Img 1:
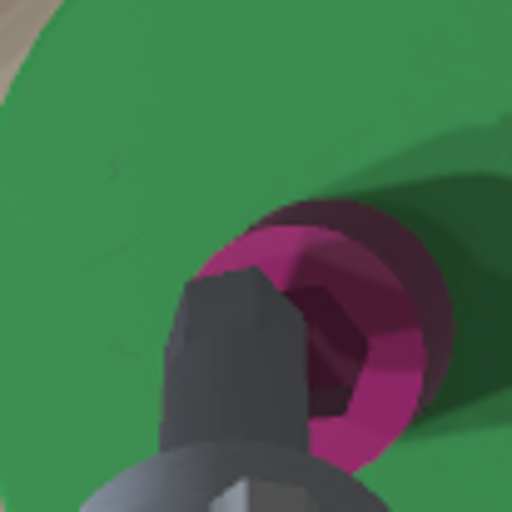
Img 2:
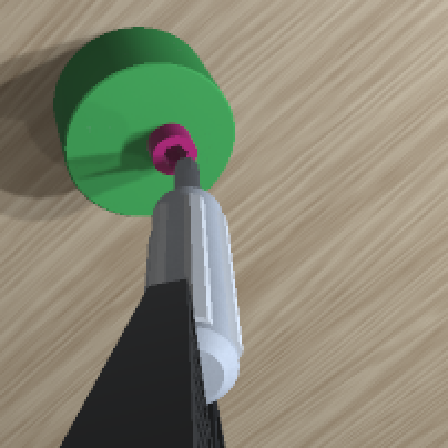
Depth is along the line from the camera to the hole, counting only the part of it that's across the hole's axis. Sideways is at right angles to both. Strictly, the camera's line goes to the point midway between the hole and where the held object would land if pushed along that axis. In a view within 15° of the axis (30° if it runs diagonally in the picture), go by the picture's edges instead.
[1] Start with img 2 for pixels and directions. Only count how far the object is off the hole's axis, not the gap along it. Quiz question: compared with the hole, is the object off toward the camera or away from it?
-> Away from it
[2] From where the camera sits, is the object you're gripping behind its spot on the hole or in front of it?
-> Behind
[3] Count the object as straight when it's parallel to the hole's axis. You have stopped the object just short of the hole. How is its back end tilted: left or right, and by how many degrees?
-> Left, 8°
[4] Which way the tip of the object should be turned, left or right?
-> It should be turned to the left.
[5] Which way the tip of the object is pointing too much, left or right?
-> It points too much to the right.
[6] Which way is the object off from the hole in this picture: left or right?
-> right
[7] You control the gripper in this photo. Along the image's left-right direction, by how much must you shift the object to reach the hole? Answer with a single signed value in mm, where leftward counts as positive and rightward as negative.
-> +2 mm
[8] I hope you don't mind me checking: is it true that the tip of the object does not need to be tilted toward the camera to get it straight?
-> No
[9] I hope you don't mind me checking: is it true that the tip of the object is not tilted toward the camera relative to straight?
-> Yes
